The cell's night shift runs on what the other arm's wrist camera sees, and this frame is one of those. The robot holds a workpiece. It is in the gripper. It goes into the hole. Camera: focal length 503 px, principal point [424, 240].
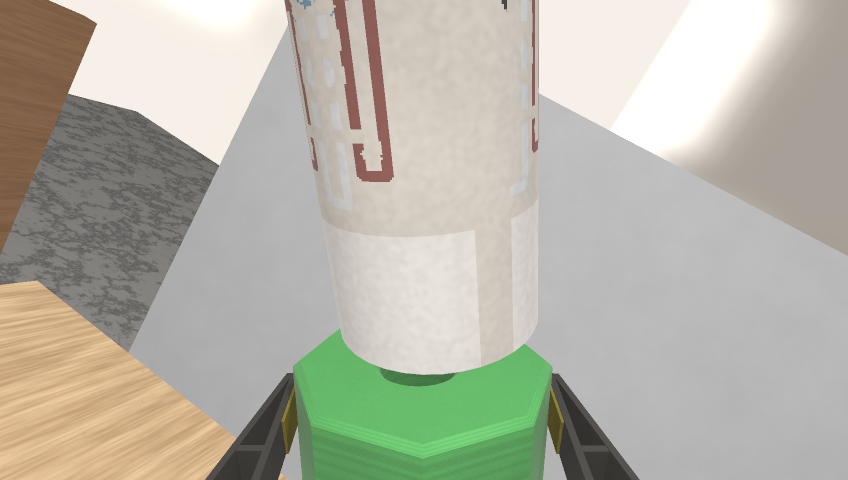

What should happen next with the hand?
Swing the workpiece's back end 5° to the right and 5° further from the camera, pivoting on its leading end. Move the workpiece 3 mm to the left and 80 mm further from the camera. Then slide it straight in.
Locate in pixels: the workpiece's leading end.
[438, 316]
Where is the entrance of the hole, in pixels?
[418, 360]
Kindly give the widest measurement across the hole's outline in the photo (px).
78
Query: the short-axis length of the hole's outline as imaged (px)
40
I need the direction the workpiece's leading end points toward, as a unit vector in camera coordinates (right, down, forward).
[0.08, 0.92, 0.38]
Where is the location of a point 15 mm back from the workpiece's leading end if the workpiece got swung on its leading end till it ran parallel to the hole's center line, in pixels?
[440, 178]
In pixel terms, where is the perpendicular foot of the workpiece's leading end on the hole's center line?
[418, 182]
